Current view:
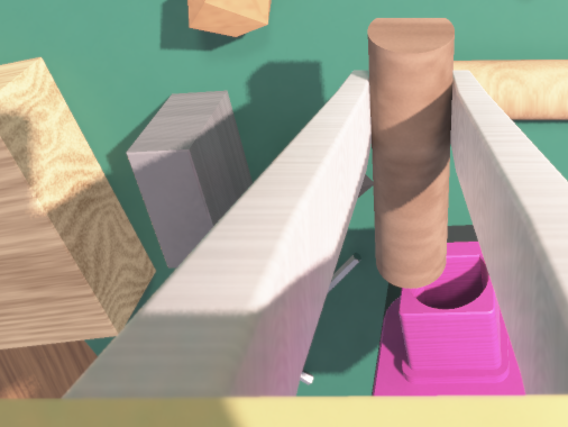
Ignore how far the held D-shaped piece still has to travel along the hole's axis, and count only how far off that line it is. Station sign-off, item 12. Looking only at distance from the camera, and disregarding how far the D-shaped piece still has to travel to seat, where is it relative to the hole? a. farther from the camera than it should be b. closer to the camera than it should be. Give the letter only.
a
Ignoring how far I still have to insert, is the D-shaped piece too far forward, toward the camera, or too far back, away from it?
It's too far back.
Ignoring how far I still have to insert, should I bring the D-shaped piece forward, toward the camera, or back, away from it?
I should bring it forward.
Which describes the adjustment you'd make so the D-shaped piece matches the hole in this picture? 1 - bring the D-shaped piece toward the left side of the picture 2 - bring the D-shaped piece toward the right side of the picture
2
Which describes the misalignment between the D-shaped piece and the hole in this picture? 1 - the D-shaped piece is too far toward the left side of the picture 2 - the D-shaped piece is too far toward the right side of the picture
1
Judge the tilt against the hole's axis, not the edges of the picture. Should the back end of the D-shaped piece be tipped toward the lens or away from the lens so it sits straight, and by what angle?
Away from the lens, 5°
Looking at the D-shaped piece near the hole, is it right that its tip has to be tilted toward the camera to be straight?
Yes
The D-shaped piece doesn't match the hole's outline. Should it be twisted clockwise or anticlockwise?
clockwise
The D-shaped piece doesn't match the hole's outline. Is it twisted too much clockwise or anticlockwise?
anticlockwise
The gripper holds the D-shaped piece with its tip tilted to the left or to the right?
The tip is tilted to the left.
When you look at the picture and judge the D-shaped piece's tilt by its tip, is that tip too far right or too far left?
The tip is too far left.
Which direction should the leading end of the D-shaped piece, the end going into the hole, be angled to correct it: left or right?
right
